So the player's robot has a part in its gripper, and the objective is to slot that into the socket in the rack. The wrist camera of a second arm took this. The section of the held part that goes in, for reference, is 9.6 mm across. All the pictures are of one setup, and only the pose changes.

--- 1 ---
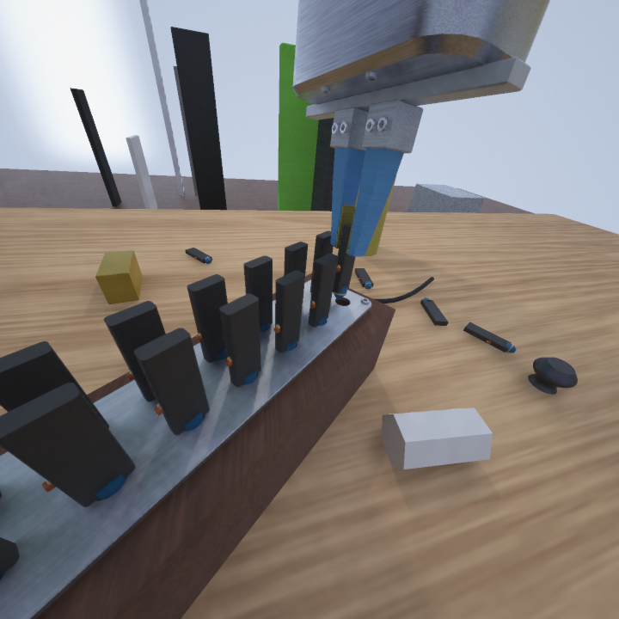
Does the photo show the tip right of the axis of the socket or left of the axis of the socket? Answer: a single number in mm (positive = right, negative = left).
-3
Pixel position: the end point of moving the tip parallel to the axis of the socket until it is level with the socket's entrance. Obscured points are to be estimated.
[337, 303]

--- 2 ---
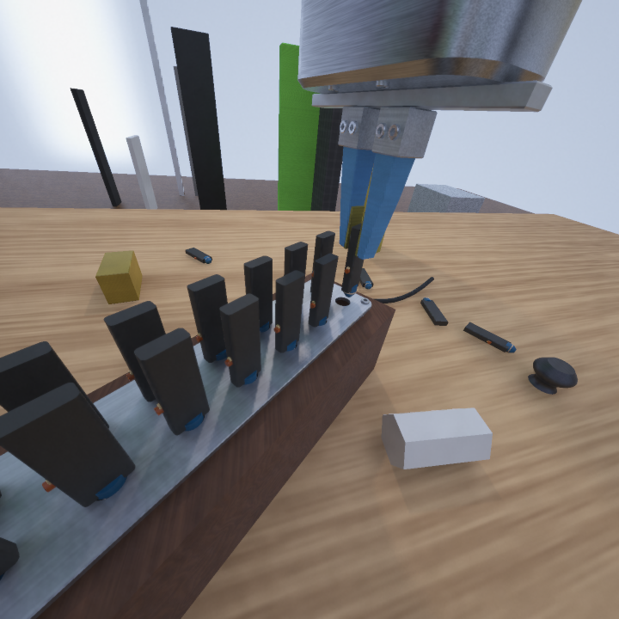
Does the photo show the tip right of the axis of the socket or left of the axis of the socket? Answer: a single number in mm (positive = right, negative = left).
+3
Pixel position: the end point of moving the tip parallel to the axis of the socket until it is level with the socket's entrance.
[347, 300]

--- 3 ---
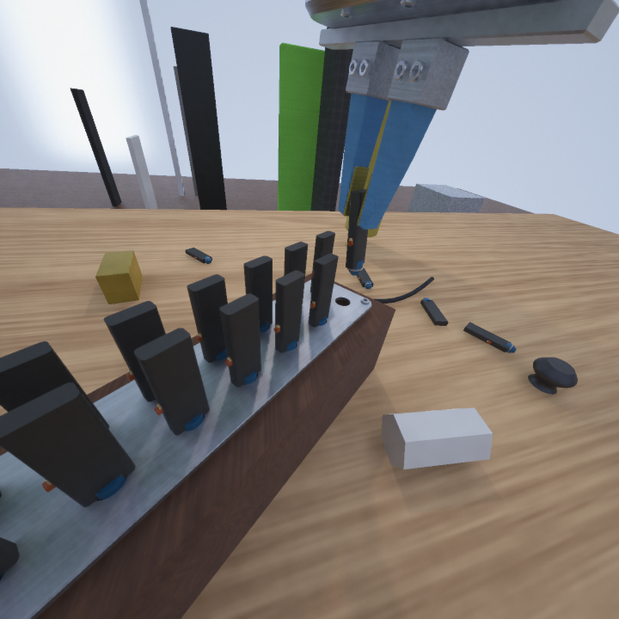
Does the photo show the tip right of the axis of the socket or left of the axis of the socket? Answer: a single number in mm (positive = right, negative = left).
+4
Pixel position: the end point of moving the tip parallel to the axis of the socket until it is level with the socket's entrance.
[347, 304]

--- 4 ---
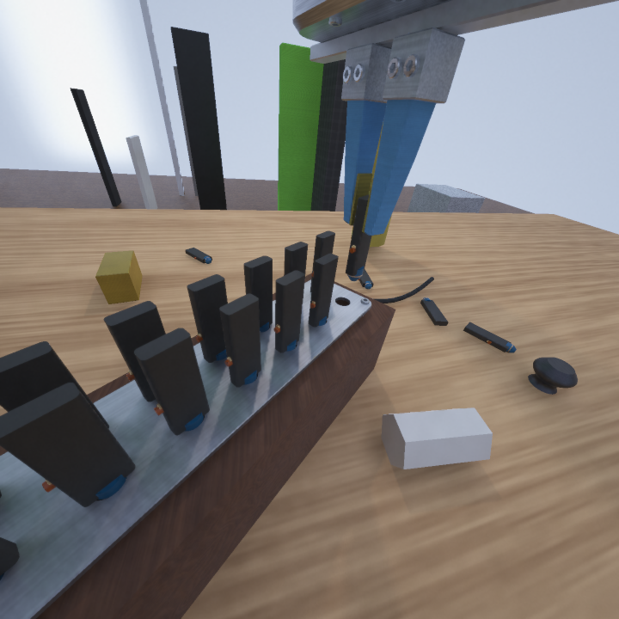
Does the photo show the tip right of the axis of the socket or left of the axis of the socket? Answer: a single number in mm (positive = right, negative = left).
+4
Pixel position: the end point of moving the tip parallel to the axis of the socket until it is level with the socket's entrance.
[346, 308]

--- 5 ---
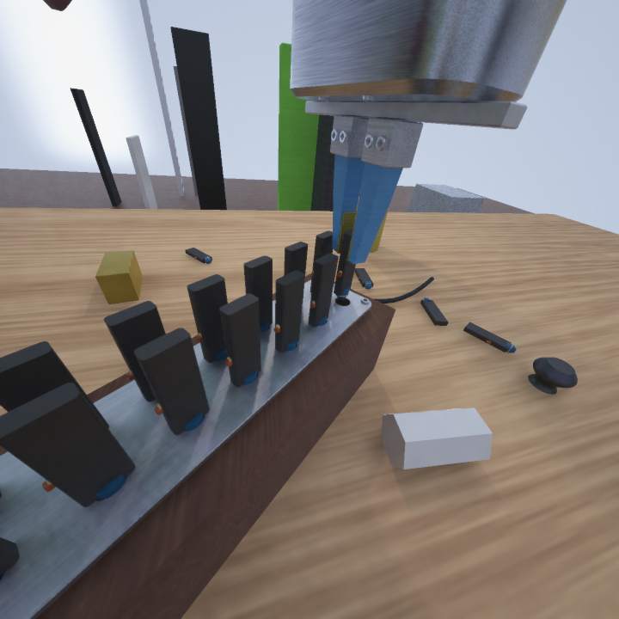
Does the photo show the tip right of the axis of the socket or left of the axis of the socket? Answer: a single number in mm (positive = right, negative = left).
-2
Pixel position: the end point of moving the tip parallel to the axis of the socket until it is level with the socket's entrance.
[340, 298]
